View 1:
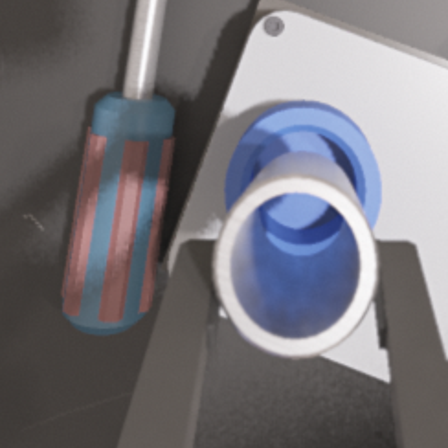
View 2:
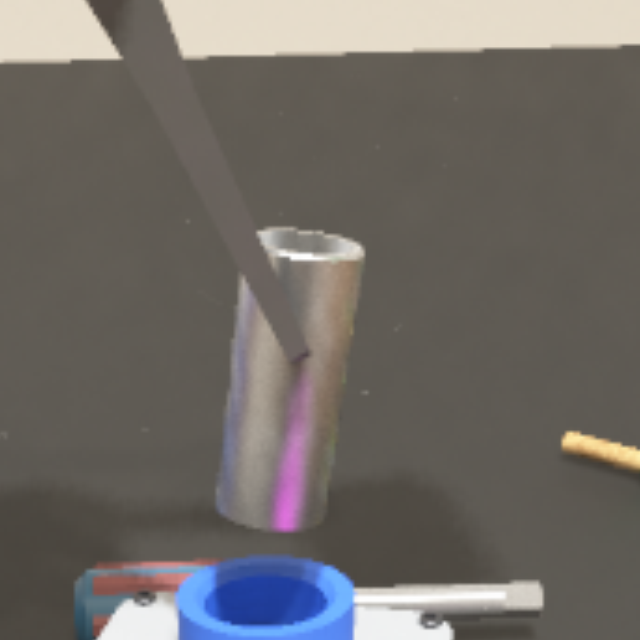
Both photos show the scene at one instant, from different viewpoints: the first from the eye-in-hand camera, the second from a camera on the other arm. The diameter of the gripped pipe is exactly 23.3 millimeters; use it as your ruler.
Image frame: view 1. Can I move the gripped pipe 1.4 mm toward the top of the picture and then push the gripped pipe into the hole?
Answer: Not yet. That move goes the wrong way. Tilt the gripped pipe's tail end 8° toward the bottom of the picture, pivoting on its tip. Move the gripped pipe 1.4 mm toward the bottom of the picture. Then slide it straight in.
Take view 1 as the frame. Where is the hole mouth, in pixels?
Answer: [303, 189]
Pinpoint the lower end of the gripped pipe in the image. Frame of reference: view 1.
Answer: [301, 207]
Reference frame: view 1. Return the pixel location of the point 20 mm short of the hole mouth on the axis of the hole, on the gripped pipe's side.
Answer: [302, 214]
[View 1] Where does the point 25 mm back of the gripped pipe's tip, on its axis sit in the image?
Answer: [299, 227]
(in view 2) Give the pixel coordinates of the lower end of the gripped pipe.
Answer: [269, 508]
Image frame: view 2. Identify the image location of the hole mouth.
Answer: [265, 594]
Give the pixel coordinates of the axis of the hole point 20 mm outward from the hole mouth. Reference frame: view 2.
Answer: [263, 509]
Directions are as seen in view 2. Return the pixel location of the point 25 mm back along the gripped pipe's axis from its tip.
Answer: [285, 393]
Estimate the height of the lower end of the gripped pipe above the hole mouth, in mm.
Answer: 19.9 mm
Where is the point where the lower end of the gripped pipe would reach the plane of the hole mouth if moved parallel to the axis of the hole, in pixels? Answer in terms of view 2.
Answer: [271, 593]
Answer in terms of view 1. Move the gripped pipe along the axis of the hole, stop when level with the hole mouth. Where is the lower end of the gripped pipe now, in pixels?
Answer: [302, 183]
